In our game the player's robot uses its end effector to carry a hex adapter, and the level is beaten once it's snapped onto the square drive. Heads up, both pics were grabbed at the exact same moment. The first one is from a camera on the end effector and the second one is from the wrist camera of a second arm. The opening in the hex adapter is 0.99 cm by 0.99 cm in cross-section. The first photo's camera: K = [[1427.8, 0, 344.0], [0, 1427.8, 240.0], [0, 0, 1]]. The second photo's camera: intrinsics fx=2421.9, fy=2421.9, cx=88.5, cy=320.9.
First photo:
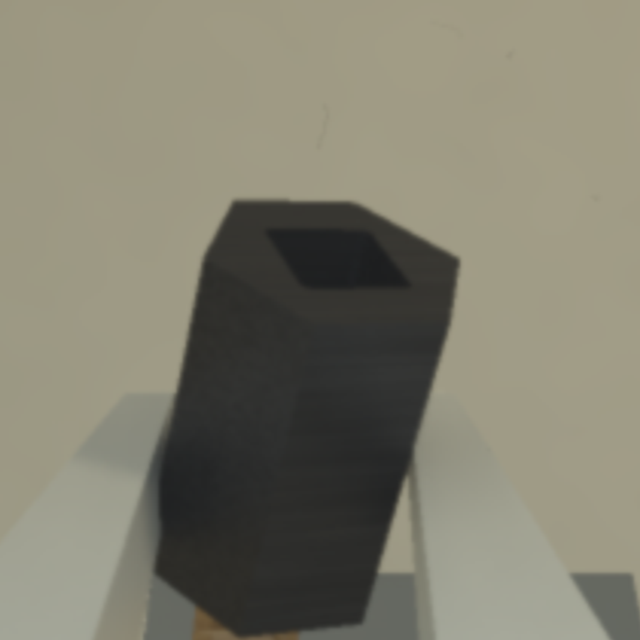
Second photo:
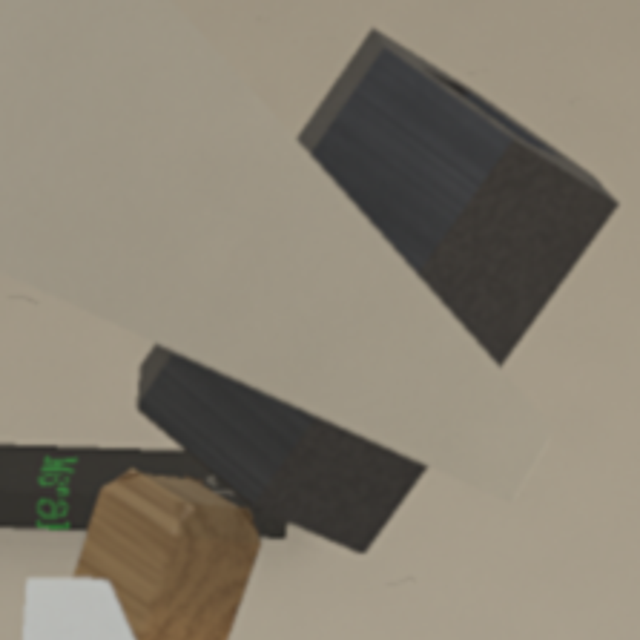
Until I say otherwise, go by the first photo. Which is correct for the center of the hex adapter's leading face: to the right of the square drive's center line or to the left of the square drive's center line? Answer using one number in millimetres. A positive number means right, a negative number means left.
2.1

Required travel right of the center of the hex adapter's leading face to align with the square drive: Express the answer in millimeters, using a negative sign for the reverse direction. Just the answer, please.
-2.1

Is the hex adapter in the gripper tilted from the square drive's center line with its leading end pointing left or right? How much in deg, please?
Left, 13°

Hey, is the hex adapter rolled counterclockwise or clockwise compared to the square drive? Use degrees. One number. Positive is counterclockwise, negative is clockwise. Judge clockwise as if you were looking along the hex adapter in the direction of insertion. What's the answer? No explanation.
21

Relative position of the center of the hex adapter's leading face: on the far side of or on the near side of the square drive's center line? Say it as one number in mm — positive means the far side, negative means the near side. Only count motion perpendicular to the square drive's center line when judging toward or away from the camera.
2.7

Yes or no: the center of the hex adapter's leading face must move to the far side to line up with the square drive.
No

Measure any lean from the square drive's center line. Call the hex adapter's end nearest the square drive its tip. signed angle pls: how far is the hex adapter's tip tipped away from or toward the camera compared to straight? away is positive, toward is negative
-9°

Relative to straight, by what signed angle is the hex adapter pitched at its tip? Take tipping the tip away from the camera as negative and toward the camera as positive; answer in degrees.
+9°
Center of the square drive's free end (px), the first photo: (244, 606)
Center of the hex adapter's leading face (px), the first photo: (263, 556)
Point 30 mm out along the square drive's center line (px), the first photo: (228, 361)
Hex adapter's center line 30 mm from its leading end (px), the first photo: (332, 277)
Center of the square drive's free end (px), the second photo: (190, 491)
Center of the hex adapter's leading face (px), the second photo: (247, 460)
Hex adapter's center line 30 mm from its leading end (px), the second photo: (478, 134)
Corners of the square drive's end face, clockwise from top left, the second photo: (121, 467), (195, 476), (259, 514), (185, 507)
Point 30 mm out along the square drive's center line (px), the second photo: (318, 114)
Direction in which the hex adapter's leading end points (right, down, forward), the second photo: [-0.55, 0.81, 0.22]
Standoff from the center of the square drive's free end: 3.5 mm
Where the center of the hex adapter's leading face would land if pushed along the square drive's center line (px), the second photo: (232, 503)
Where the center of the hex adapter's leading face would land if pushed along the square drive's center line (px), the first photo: (265, 581)

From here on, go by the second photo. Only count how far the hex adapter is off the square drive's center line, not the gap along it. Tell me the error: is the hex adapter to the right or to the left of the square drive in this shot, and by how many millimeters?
To the right, 3.3 millimeters
